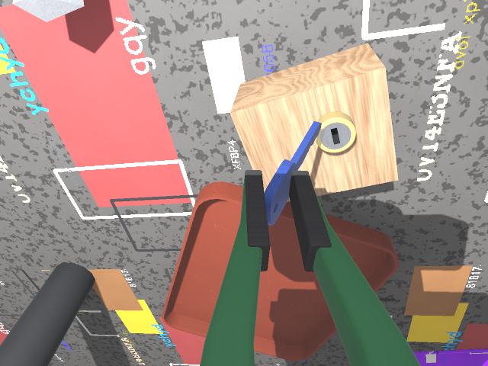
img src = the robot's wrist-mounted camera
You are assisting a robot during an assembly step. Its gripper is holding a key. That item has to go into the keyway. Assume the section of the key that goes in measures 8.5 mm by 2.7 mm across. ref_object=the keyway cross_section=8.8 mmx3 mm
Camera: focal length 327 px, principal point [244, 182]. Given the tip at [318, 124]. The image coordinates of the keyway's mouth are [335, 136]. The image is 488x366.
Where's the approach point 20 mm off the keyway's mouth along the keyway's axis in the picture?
[340, 158]

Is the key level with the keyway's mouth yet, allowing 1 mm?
no

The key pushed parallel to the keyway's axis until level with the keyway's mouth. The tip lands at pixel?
[317, 116]

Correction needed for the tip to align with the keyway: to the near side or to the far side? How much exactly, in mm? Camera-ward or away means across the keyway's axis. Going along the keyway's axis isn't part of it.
12.5 mm to the far side

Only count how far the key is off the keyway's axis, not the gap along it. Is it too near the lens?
Yes

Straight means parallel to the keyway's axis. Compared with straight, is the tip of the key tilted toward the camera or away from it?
The tip is tilted 12° toward the camera.

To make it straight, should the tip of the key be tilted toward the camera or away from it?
The tip should be tilted 12° away from the camera.

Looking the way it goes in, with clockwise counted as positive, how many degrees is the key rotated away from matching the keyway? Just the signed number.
+21

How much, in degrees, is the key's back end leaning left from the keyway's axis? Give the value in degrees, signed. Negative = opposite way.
+27

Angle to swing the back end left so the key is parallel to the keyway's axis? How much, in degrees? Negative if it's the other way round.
-27
